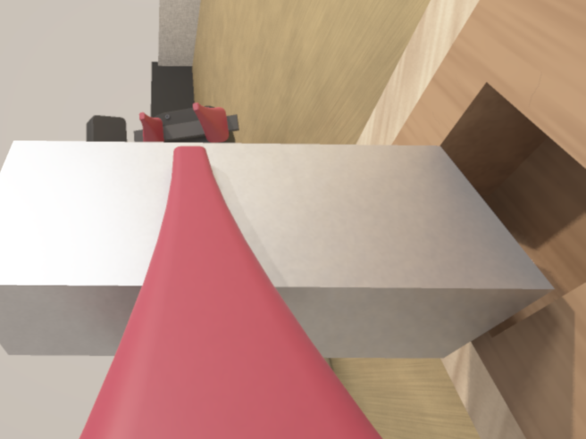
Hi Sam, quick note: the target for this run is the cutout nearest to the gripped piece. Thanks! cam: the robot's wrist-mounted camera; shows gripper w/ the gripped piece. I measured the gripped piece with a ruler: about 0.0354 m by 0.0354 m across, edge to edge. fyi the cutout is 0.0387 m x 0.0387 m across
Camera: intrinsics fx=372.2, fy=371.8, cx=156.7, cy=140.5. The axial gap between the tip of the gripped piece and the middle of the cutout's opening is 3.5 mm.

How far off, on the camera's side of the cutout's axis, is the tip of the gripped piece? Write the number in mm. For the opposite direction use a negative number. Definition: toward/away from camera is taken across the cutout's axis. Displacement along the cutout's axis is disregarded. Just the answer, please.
-11.0

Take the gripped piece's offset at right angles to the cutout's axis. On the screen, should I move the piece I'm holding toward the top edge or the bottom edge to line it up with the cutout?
top

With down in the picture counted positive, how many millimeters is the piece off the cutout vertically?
9.5 mm

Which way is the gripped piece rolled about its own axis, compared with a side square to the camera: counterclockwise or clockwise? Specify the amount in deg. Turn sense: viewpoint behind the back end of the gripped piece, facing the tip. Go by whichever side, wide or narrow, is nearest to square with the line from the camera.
31.0 deg counterclockwise

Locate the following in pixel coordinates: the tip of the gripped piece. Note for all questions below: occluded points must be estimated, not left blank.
(441, 250)

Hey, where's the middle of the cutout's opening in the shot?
(489, 208)

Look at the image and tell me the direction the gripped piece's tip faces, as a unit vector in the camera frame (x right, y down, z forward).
[1.00, 0.01, 0.01]

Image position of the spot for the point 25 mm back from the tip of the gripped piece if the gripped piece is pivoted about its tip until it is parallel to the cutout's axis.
(336, 250)

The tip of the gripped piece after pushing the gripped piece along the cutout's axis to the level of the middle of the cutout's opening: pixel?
(456, 251)
